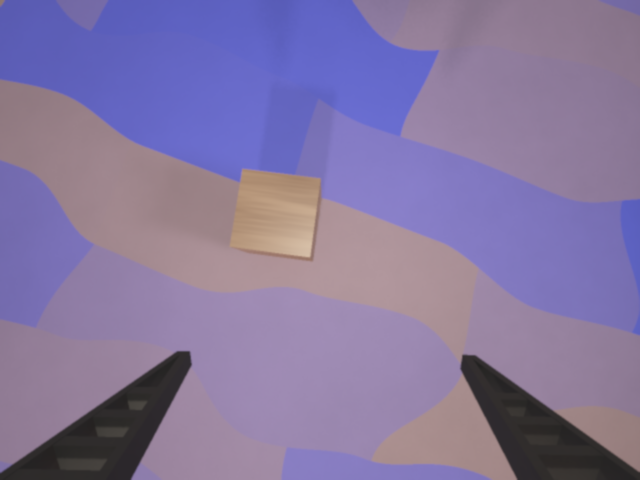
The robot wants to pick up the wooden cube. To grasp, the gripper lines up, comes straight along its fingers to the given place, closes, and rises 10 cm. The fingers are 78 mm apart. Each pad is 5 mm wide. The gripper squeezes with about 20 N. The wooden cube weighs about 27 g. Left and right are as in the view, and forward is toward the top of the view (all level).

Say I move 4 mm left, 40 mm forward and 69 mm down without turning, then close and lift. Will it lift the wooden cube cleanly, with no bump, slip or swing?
No

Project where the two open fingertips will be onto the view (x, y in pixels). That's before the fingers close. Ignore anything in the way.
(239, 245) and (394, 246)

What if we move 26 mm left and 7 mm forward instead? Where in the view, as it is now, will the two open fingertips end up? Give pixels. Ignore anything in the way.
(105, 331) and (370, 334)

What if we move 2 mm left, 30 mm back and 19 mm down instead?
(203, 437) and (436, 441)

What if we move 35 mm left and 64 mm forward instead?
(89, 148) and (338, 149)

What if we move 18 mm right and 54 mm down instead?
(278, 330) and (453, 332)

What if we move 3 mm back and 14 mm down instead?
(206, 357) and (445, 361)
